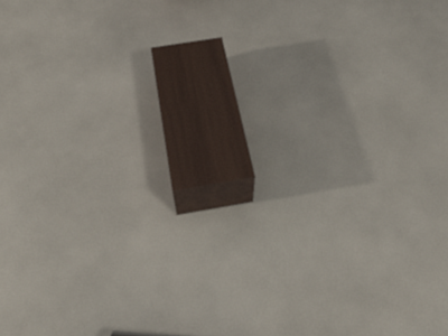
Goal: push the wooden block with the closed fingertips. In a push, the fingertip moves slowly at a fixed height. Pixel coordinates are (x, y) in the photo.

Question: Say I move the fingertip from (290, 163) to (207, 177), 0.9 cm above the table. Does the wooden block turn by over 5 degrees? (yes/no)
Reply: yes
